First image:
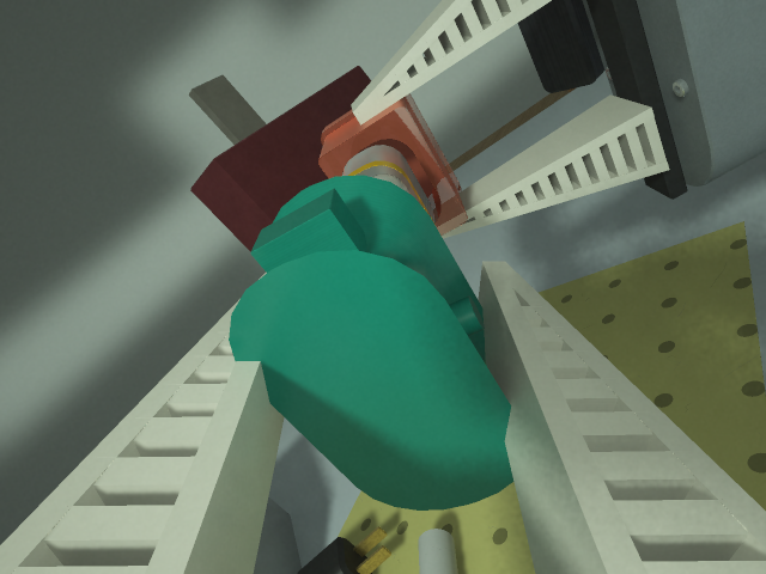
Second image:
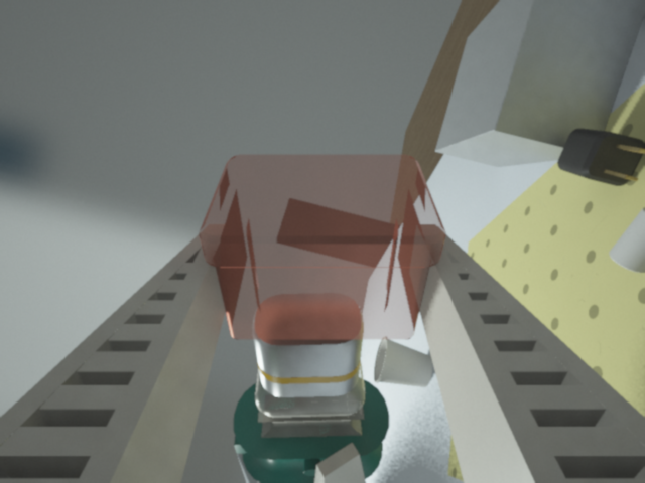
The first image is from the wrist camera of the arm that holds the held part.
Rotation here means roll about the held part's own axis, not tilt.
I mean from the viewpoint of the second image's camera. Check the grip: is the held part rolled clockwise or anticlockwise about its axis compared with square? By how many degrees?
28.9° clockwise
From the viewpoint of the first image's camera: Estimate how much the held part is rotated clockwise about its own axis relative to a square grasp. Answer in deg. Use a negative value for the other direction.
-28.9
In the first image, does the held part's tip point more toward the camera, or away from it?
away
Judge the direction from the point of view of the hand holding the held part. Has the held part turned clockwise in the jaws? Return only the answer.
no
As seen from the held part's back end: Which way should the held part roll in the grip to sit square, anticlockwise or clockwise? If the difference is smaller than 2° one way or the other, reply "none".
clockwise
